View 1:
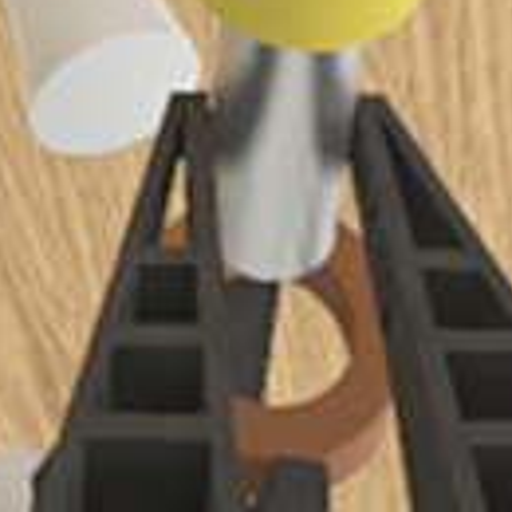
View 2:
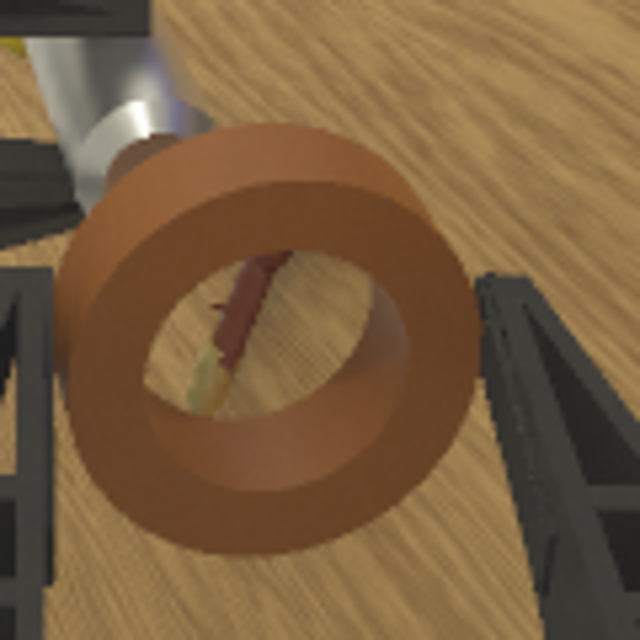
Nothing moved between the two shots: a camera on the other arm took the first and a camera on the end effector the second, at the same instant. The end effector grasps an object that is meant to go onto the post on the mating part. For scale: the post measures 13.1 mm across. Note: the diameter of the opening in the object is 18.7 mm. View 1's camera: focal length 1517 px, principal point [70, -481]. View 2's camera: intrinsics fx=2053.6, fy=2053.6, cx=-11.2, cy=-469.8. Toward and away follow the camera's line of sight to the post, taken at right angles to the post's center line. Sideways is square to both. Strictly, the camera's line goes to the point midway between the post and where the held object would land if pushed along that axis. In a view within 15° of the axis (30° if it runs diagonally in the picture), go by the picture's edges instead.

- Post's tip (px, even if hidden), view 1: [267, 228]
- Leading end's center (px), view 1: [267, 315]
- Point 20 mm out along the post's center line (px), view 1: [254, 339]
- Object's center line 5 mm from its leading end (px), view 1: [264, 341]
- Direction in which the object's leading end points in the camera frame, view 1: [0.00, -0.84, -0.54]
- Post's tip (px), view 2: [158, 183]
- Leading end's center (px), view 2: [247, 305]
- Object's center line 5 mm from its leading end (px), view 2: [266, 347]
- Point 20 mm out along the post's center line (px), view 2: [220, 333]
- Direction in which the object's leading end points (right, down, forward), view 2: [-0.15, -0.23, 0.96]
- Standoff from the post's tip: 19.2 mm
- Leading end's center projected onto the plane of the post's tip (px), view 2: [184, 165]
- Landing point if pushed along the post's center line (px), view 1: [280, 209]
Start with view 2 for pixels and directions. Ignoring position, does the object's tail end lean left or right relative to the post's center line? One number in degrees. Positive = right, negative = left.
0
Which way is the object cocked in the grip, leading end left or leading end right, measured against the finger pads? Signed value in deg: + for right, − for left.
-10
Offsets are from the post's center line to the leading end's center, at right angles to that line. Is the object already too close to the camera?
Yes
